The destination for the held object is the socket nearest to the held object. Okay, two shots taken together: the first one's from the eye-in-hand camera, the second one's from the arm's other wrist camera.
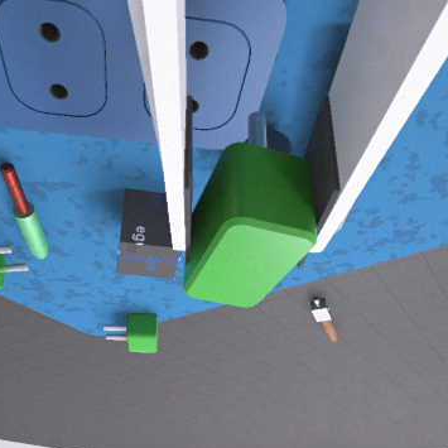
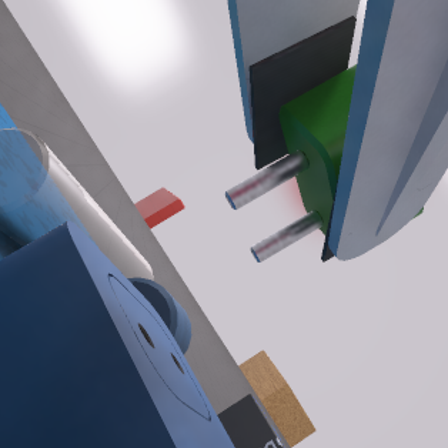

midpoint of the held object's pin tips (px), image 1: (241,144)
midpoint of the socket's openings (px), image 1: (194,80)
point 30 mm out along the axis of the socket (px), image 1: (193,155)
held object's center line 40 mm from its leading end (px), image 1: (243,271)
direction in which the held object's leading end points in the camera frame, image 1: [0.05, -0.89, 0.46]
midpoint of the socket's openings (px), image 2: (163,350)
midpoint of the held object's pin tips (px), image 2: (242,230)
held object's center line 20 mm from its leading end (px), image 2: (320,185)
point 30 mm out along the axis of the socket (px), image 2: (285,273)
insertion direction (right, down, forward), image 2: [-0.84, 0.53, -0.11]
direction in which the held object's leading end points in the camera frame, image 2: [-0.86, 0.51, -0.08]
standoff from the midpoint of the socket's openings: 27 mm
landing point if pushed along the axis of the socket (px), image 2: (132,298)
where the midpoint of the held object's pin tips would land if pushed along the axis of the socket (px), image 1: (238,76)
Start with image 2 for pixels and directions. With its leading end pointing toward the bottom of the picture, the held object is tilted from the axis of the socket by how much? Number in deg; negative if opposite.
-1
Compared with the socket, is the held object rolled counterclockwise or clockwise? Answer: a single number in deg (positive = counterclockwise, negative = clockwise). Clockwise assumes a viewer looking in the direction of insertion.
-10
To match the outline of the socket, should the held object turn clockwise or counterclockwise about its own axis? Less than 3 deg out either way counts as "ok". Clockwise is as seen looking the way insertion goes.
counterclockwise
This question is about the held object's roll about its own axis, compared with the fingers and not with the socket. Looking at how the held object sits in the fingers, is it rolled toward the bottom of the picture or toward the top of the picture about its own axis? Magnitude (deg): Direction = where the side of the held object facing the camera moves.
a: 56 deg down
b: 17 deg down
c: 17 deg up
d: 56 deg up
c
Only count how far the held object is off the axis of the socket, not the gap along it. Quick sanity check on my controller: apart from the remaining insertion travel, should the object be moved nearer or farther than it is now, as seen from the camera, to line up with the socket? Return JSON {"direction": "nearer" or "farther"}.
{"direction": "nearer"}
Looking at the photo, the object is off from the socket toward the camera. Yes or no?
No
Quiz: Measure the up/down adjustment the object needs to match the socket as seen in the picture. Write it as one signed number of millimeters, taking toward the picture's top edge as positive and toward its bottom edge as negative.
-13 mm
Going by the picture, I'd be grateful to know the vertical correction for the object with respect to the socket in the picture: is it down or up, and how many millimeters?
Down, 13 mm
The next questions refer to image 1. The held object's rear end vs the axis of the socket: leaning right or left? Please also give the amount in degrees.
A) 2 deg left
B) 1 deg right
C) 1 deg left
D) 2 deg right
A
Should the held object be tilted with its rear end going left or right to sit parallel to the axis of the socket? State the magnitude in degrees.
right, 2 deg
